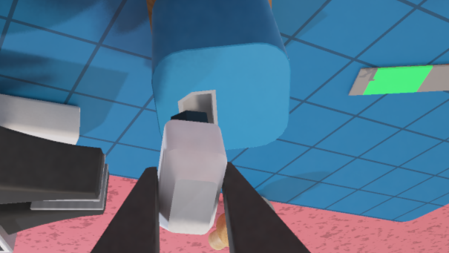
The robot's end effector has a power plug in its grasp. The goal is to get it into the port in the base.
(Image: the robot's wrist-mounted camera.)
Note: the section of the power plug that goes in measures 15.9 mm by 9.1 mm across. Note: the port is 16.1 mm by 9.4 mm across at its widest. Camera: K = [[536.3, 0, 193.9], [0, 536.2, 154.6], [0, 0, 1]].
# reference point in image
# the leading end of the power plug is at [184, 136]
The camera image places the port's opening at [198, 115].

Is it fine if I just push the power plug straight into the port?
No. Tilt the power plug's rear end 9° to the far side, pivoting on its tip. Roll it 14° counterclockwise, as seen from its rear end. Move the power plug 4.4 mm right and 9.6 mm to the far side. Then guide it straight in.
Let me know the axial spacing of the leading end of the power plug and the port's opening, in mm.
20.8 mm
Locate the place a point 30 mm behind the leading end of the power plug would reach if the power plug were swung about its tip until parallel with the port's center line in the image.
[190, 220]
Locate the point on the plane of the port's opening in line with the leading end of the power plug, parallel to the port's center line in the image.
[181, 91]
